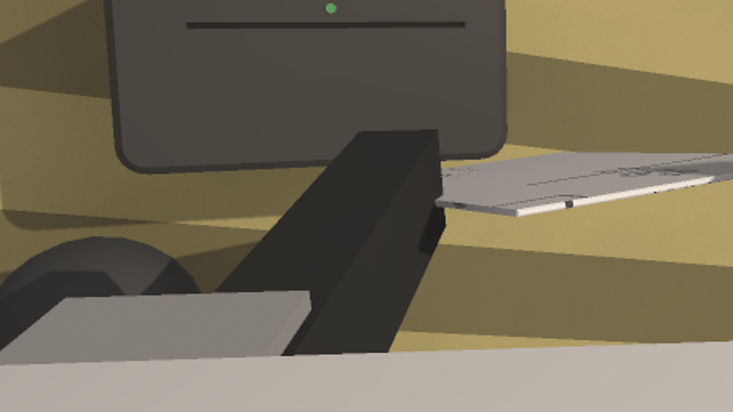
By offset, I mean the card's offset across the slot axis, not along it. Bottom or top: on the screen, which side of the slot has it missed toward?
bottom
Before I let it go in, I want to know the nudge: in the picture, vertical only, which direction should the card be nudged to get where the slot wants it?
Up
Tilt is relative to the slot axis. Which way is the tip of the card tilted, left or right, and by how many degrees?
Left, 16.4 degrees
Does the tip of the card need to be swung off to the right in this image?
Yes.
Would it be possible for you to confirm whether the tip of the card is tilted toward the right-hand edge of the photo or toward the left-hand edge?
It is tilted toward the left-hand edge.
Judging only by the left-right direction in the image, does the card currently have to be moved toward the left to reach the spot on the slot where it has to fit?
Yes
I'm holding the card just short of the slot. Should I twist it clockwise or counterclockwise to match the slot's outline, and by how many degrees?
Clockwise, 3.0 degrees.
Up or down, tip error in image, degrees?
Down 7.9°
